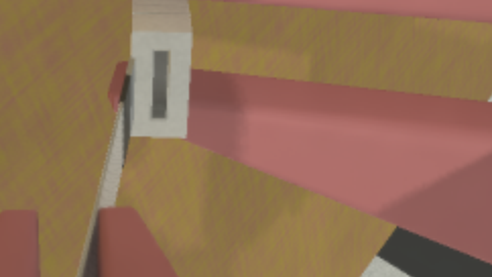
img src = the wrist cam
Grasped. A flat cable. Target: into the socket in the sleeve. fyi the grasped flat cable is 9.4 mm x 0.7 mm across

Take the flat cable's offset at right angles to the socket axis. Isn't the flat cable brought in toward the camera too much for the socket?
Yes
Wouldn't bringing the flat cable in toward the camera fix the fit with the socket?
No
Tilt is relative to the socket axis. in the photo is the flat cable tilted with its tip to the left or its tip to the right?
right
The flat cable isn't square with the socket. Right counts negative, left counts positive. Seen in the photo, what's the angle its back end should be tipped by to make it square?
-7°
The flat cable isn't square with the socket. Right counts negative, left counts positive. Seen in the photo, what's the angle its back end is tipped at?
7°
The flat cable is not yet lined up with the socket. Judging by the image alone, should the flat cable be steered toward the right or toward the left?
Toward the right
